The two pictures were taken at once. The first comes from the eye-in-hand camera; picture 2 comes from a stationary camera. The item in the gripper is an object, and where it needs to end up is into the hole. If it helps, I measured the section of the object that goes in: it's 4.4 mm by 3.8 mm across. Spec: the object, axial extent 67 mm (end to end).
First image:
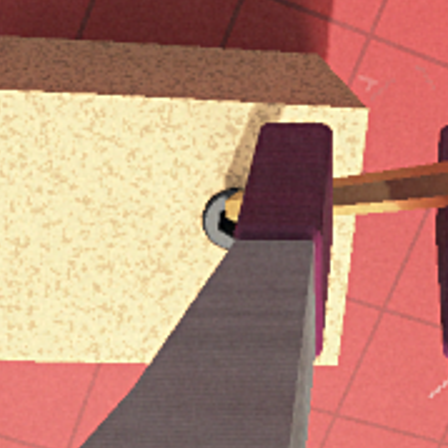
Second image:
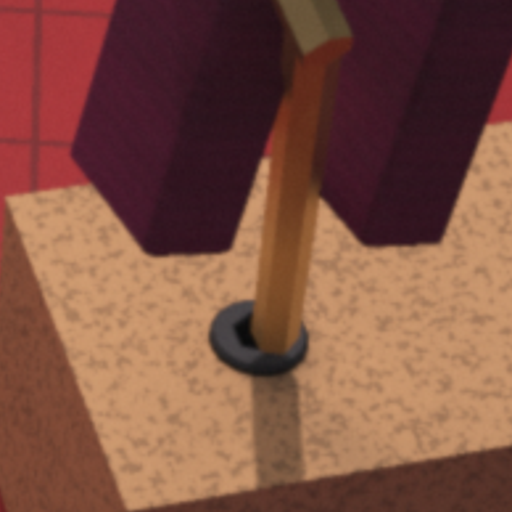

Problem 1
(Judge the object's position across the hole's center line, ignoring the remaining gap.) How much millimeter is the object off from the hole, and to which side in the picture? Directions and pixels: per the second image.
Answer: 1.4 mm to the right
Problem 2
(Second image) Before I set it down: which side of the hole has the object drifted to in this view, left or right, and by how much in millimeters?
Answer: Right, 1.4 millimeters
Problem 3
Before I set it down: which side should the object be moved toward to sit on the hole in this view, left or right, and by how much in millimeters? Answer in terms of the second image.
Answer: Left, 1.4 millimeters
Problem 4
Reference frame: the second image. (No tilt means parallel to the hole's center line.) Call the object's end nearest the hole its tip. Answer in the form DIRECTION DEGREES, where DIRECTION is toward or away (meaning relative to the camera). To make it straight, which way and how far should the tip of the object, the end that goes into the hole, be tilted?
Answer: toward 24.6
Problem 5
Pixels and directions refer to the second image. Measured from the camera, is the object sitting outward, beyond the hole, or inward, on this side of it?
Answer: Inward
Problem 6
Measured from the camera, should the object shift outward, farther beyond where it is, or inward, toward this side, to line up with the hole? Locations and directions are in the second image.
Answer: Outward
